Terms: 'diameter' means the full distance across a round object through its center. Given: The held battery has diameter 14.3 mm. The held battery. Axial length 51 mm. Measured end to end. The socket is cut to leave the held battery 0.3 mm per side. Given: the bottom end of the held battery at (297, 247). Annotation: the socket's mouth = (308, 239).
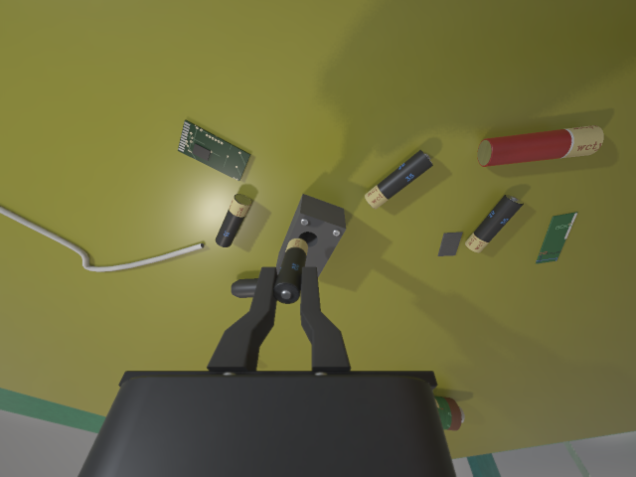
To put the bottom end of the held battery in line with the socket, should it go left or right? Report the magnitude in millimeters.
7 mm right
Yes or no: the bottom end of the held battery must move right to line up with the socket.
yes
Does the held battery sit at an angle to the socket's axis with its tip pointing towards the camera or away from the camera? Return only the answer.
away
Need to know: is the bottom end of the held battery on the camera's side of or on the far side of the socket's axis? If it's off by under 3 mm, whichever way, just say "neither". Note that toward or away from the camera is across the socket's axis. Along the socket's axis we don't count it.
camera's side
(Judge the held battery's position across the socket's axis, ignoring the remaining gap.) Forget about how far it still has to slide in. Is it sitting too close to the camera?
Yes
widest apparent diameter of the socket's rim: 19 px
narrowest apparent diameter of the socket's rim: 15 px
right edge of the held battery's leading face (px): (307, 248)
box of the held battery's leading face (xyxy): [287, 238, 308, 255]
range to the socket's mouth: 19.4 cm
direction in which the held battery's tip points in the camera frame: [0.05, -0.47, 0.88]
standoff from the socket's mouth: 17 mm
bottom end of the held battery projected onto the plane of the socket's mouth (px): (299, 232)
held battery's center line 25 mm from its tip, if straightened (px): (294, 272)
